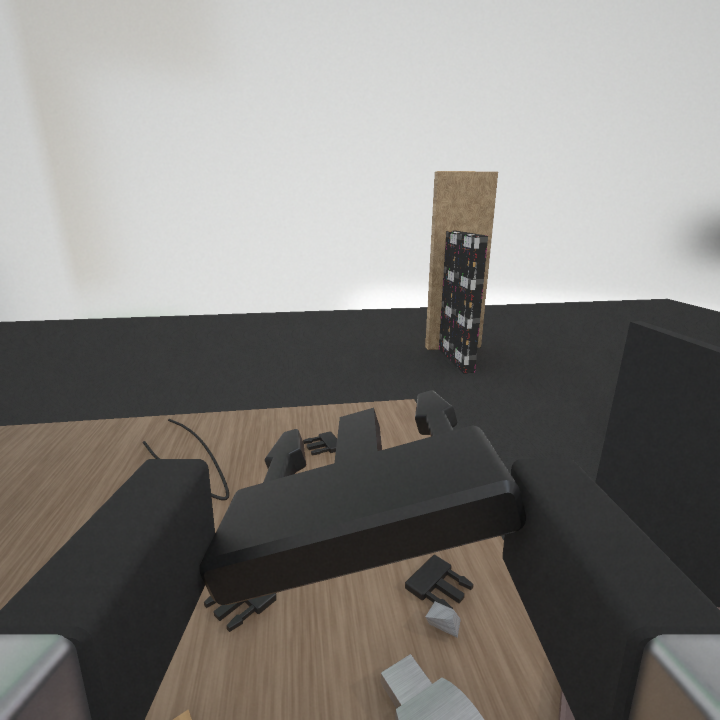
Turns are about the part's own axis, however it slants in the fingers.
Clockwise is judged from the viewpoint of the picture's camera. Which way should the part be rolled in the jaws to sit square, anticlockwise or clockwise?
clockwise
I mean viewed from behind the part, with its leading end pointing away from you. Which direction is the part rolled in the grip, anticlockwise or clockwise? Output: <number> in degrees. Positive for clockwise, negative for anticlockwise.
-17
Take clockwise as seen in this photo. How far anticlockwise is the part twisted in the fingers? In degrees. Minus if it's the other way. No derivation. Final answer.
17
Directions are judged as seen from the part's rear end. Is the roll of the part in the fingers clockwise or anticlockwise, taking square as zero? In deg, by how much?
anticlockwise, 17 deg
